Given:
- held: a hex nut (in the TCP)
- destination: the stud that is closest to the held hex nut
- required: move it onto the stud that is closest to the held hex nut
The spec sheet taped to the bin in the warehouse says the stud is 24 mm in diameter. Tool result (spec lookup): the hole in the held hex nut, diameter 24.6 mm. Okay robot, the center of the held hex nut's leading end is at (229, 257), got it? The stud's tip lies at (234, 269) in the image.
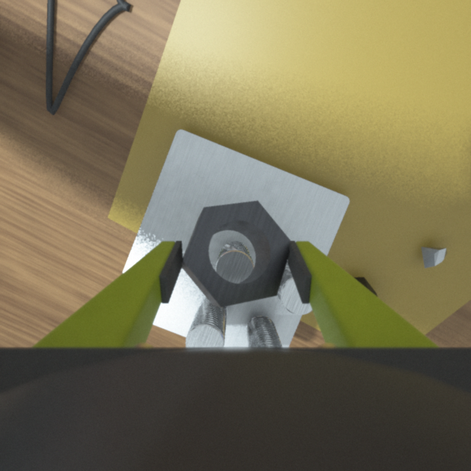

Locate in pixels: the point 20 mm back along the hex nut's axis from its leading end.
(240, 251)

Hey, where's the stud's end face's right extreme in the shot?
(253, 269)

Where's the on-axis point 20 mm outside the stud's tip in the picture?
(234, 276)

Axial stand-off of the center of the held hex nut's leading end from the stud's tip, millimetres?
Unclear when looking along the axis: roughly 36 to 55 mm. A side view would help.

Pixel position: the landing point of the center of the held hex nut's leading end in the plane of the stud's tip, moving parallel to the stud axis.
(230, 247)

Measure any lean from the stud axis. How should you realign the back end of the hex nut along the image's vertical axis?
Tilt it down

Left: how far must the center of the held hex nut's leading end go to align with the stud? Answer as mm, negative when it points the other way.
-2.2

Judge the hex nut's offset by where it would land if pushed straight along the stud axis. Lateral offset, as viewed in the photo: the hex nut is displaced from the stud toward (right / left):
Left

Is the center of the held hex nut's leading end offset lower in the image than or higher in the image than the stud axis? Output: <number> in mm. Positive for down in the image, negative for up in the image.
-13.0

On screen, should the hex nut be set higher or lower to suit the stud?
lower

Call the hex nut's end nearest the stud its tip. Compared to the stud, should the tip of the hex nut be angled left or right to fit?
Right.

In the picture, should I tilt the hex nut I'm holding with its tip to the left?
No
